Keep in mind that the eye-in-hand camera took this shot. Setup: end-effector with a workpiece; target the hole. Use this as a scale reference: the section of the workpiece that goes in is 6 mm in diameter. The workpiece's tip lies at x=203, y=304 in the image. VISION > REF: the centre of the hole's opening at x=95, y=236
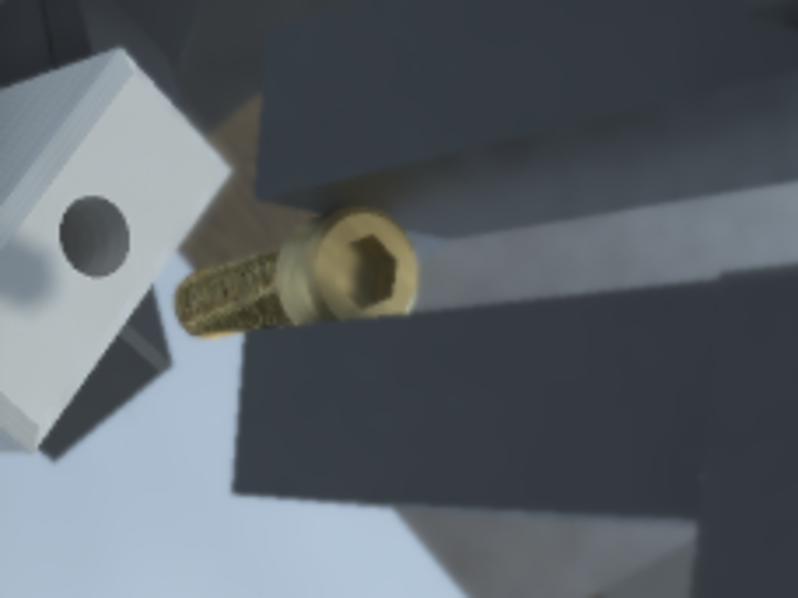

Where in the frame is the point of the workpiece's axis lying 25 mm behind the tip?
x=345, y=276
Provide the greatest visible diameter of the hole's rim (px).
83 px
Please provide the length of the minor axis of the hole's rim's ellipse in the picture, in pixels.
69 px
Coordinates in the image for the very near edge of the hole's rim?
x=59, y=241
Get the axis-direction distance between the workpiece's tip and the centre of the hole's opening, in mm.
15 mm
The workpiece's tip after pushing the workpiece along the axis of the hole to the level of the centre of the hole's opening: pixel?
x=114, y=313
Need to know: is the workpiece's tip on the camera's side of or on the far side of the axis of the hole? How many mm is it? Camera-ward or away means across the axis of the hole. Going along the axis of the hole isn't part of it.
far side, 1 mm
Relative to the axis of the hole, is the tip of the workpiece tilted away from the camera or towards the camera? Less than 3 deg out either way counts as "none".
away
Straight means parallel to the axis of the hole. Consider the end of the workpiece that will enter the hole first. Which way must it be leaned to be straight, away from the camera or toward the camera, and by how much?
Toward the camera, 8°
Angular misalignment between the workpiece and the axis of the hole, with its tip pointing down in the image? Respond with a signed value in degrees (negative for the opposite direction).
3
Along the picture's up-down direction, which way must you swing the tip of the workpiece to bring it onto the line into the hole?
Upward
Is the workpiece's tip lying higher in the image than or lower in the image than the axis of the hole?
lower
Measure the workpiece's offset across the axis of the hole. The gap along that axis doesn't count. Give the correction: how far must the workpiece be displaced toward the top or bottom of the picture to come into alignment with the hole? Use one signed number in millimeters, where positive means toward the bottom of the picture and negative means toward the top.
-7 mm
